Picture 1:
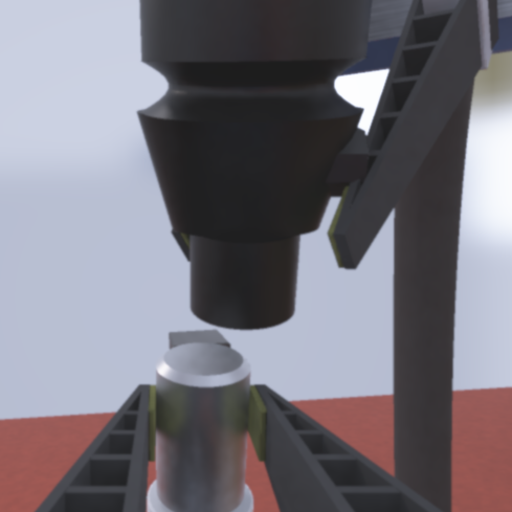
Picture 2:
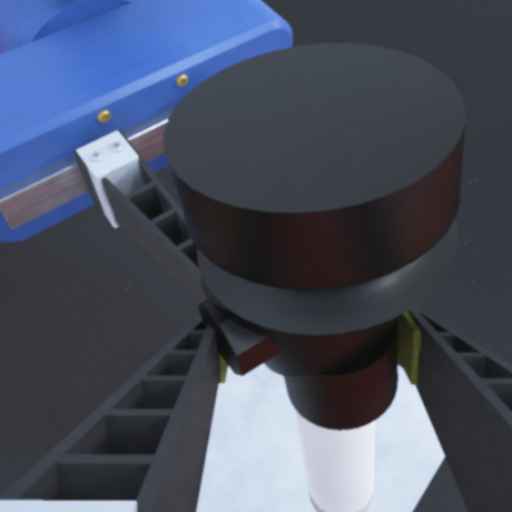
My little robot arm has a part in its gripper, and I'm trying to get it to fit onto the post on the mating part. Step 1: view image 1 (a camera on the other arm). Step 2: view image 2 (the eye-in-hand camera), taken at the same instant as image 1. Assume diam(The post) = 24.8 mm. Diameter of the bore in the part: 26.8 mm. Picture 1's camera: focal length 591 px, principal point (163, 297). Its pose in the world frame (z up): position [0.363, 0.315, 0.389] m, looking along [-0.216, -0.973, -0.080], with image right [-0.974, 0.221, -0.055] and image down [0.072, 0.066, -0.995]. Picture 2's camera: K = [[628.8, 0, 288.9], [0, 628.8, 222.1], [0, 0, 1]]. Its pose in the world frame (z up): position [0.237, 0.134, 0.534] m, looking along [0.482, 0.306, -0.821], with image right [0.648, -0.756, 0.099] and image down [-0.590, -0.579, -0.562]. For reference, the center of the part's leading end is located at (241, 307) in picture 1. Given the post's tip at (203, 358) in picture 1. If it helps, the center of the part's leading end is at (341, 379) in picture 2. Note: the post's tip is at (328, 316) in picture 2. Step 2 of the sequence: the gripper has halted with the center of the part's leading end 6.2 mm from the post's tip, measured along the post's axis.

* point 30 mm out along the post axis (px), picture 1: (205, 245)
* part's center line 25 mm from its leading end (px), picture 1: (244, 225)
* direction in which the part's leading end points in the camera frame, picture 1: [0.02, 0.92, 0.39]
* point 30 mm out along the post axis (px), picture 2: (323, 253)
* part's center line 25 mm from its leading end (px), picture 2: (334, 321)
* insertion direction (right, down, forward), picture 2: [0.09, 0.69, 0.72]
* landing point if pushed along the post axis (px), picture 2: (342, 391)
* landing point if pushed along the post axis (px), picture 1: (241, 327)
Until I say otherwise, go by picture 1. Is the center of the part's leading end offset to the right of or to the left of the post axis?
right
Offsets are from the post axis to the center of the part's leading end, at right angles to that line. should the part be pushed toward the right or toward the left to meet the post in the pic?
toward the left
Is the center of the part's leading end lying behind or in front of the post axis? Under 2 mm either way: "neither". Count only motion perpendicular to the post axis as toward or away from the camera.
behind
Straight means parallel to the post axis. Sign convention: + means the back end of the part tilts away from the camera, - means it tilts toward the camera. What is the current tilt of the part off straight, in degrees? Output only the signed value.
-5
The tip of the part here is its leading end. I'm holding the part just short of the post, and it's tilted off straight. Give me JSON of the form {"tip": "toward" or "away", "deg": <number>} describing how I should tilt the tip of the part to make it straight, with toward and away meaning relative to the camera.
{"tip": "toward", "deg": 5}
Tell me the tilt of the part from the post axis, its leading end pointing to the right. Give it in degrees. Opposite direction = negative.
+1
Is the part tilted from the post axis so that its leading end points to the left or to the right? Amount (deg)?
1° right
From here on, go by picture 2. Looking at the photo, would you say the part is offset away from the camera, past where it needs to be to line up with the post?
No
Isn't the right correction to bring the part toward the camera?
No
